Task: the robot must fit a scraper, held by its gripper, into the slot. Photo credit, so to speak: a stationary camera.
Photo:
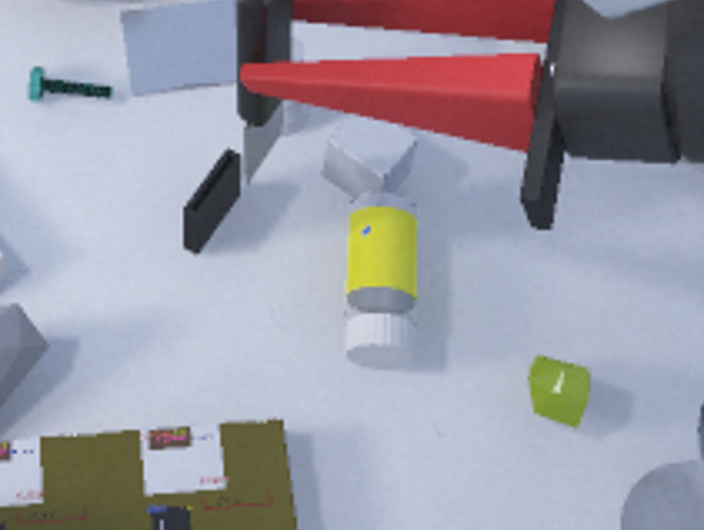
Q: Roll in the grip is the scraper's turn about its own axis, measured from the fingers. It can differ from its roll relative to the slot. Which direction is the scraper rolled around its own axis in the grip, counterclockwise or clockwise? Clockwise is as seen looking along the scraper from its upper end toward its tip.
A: Clockwise
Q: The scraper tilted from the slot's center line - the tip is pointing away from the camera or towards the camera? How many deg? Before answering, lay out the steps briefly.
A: If it were straight, the scraper would be seen about 28° from end-on
It's seen about 29° from end-on
Its upper end leans 29 - 28 = 1° away from the camera, so its tip points towards the camera
So: 1° towards
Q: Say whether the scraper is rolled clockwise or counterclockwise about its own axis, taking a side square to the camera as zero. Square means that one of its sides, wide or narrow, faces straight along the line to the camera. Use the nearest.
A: Clockwise
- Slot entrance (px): (213, 182)
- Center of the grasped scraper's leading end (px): (263, 158)
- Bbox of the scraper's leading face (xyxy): [246, 134, 280, 184]
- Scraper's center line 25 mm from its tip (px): (264, 124)
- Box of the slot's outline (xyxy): [191, 155, 234, 211]
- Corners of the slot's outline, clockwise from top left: (229, 155), (234, 157), (196, 211), (191, 208)
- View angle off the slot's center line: 27°
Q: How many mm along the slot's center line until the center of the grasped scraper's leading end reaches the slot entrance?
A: Hard to tell from this far: roughly 0 to 63 mm. A closer look would help.
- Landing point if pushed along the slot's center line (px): (260, 193)
